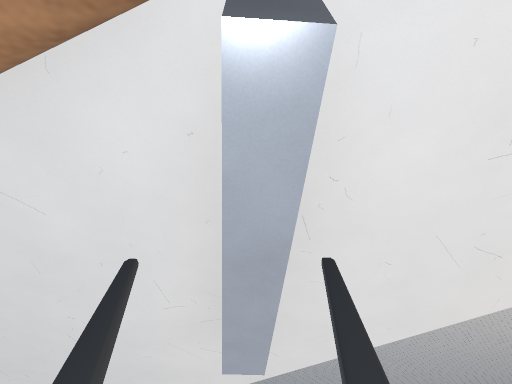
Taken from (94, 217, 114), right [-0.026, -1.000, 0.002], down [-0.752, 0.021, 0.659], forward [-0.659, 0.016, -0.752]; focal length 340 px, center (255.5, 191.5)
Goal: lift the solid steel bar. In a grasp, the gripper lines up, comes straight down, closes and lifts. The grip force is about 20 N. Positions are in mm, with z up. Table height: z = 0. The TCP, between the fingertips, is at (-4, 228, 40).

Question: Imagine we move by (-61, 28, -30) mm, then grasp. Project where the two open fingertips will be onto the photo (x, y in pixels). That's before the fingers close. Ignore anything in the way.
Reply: (129, 287) and (249, 286)

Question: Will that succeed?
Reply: No

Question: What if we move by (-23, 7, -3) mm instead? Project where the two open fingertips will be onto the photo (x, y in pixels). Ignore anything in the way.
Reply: (137, 289) and (297, 288)

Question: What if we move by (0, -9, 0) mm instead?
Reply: (164, 261) and (348, 259)

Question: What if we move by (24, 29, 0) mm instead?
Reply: (26, 216) and (236, 214)

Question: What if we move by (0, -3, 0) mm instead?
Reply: (145, 261) and (328, 260)

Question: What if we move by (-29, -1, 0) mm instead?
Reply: (157, 304) and (315, 303)

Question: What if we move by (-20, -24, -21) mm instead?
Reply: (216, 250) and (365, 249)
